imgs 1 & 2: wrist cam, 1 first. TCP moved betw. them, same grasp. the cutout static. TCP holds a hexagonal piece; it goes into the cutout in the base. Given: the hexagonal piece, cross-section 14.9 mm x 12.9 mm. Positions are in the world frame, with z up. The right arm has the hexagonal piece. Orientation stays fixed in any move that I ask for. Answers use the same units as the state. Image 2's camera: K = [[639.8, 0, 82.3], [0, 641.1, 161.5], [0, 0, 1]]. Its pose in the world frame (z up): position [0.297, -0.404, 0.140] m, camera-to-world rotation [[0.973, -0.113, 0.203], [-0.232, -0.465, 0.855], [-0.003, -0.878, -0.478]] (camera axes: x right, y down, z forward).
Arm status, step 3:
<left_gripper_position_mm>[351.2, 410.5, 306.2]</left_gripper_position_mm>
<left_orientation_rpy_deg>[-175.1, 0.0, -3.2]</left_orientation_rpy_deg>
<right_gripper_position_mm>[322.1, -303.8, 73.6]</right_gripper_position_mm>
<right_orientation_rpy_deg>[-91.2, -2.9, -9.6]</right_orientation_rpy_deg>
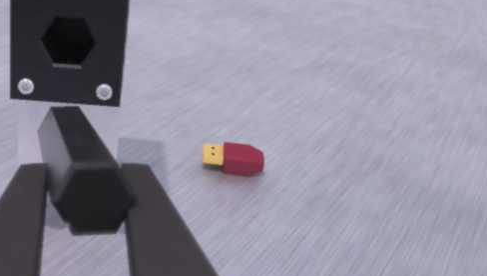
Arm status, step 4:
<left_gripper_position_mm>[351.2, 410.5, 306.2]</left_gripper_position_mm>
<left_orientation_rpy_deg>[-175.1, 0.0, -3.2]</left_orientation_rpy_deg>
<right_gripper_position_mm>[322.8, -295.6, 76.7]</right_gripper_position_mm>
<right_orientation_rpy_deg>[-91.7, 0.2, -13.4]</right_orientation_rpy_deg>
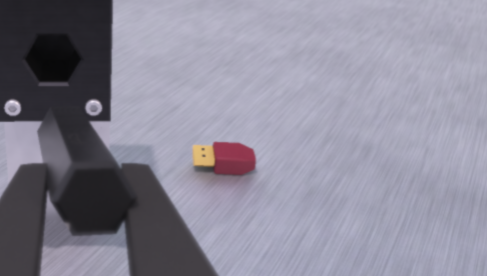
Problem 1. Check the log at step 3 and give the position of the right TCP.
[322.1, -303.8, 73.6]
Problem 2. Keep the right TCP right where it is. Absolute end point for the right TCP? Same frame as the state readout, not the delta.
[322.8, -295.6, 76.7]
